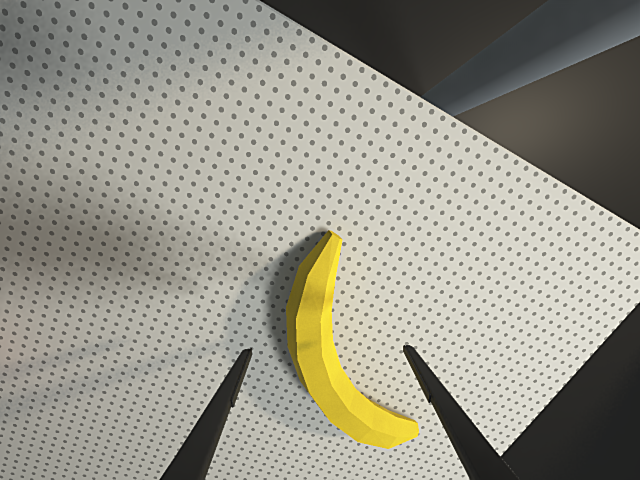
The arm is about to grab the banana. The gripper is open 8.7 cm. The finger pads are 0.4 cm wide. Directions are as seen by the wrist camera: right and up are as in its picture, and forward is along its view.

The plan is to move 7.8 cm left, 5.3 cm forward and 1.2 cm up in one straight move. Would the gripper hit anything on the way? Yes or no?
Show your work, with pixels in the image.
Path of the gripper's tip: (327, 349) to (226, 305)
Height above the table: 5.8 cm to 0.2 cm
After 5.5 cm, a finger hits the banana at (324, 322).
Answer: Yes

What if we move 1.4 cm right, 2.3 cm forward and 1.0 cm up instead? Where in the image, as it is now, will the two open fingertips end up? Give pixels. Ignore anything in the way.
(283, 321) and (413, 318)

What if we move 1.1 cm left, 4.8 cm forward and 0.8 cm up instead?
(254, 312) and (368, 310)

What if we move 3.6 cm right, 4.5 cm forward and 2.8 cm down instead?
(315, 361) and (430, 358)

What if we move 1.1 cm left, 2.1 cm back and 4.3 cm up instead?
(218, 282) and (394, 279)

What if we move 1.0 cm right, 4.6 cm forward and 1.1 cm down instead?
(281, 339) and (395, 336)

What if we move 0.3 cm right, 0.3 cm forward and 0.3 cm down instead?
(258, 354) and (406, 350)
